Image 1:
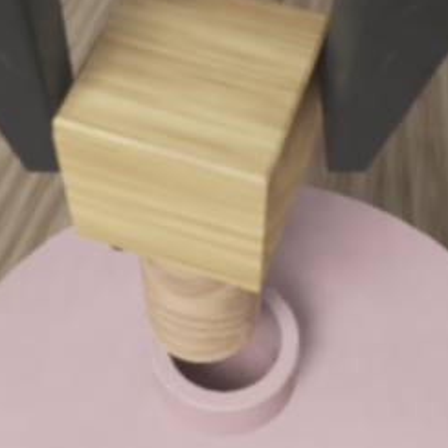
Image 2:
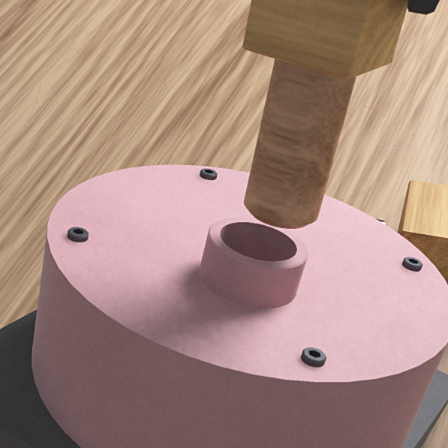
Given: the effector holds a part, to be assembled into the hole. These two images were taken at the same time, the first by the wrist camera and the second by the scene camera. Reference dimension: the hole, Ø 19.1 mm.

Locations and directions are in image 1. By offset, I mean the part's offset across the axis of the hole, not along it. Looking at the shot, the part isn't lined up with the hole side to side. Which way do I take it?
Right
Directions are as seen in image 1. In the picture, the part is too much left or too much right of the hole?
Too much left
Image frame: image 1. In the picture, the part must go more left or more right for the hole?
More right
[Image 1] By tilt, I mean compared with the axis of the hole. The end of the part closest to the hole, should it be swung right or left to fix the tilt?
It should be swung right.
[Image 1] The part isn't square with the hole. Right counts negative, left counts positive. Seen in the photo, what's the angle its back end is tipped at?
-2°
